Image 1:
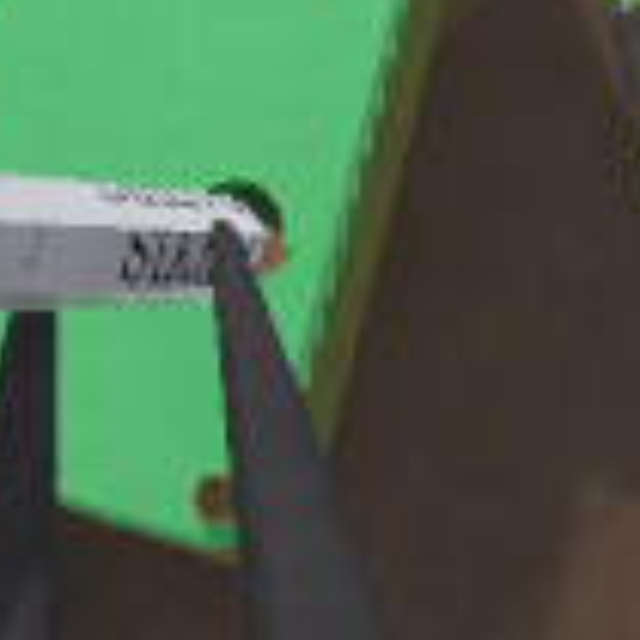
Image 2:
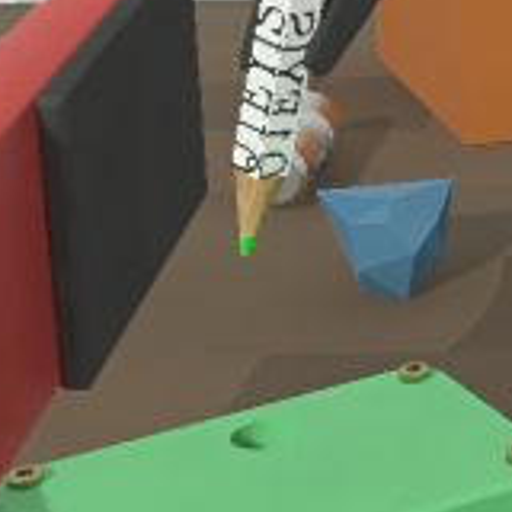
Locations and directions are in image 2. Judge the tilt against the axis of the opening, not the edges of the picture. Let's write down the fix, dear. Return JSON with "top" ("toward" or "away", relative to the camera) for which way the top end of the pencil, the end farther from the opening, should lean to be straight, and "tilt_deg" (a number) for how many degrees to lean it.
{"top": "away", "tilt_deg": 16}
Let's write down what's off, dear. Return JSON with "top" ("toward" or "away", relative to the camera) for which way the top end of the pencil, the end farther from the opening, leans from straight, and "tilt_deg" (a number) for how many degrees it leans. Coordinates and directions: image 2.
{"top": "toward", "tilt_deg": 16}
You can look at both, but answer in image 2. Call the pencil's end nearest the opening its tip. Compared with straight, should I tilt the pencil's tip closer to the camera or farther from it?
Closer to the camera.
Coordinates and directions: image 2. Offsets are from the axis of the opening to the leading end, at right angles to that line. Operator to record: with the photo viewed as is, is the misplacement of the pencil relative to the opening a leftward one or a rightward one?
Leftward
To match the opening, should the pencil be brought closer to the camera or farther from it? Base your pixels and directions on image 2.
Closer
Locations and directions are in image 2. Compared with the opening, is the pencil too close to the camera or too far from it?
Too far
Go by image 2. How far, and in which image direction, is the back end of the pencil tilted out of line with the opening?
11° to the right
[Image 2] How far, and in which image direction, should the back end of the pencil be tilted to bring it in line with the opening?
11° to the left
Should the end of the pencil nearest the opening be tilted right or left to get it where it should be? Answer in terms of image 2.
right
